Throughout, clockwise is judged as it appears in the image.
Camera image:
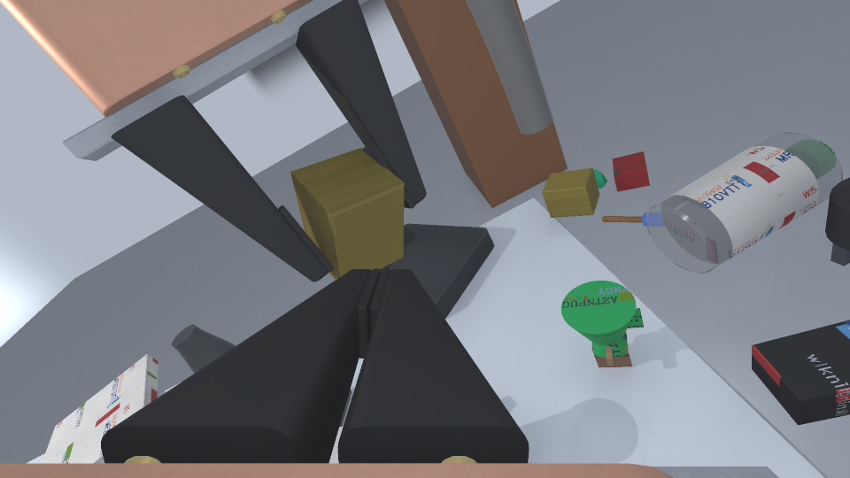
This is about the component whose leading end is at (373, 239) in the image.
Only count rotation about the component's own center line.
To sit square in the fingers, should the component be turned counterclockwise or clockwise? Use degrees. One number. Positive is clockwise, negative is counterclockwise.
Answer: -18
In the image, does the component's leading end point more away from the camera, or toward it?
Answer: Toward
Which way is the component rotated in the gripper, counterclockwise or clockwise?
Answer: Clockwise
